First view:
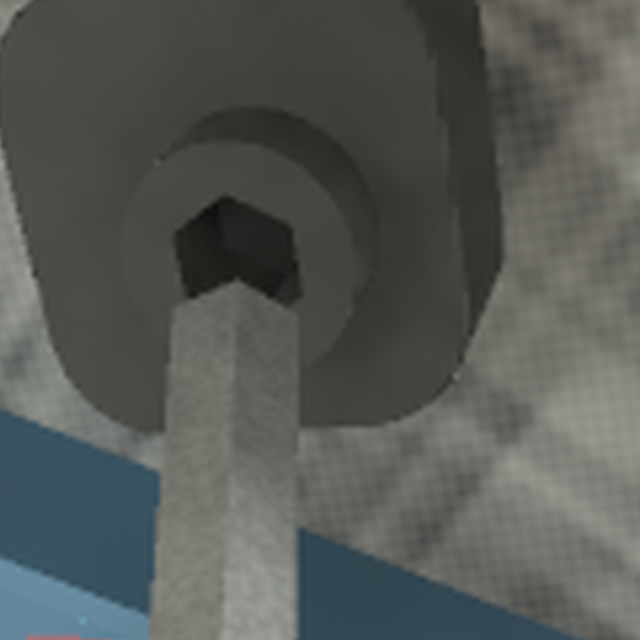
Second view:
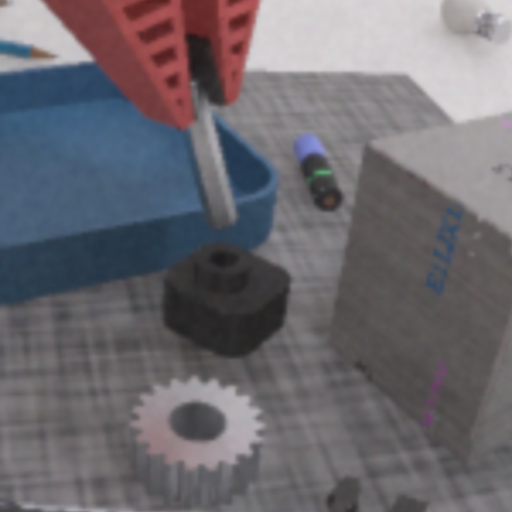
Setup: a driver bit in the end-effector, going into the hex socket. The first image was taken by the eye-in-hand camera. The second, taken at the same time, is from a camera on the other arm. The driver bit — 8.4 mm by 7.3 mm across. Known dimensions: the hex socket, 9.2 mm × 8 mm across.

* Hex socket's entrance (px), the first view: (237, 265)
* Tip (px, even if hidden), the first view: (235, 336)
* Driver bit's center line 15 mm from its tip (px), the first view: (228, 505)
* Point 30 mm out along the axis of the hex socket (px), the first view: (97, 474)
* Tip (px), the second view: (222, 222)
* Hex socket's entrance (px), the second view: (223, 258)
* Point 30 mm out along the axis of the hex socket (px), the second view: (234, 162)
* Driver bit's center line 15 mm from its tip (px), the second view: (209, 174)
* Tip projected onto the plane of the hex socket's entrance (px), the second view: (218, 264)
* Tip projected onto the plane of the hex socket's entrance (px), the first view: (289, 251)
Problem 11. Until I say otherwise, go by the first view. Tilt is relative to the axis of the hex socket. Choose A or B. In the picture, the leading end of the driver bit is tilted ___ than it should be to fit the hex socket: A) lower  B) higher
B
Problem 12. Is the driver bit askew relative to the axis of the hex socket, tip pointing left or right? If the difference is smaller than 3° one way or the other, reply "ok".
Left
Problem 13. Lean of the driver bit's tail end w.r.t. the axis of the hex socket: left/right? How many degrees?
12.2° right
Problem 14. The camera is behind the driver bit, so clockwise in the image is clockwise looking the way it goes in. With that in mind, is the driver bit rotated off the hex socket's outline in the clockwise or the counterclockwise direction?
It's rotated off in the clockwise direction.
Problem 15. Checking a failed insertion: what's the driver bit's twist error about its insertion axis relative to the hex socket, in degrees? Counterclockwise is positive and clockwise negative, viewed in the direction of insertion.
-15.1°
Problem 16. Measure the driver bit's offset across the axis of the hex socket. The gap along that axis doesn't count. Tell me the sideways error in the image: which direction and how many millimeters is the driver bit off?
Right, 3.4 mm
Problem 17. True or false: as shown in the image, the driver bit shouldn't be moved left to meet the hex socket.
False
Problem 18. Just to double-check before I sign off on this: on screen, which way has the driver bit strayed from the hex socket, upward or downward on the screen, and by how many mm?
Upward, 1.1 mm
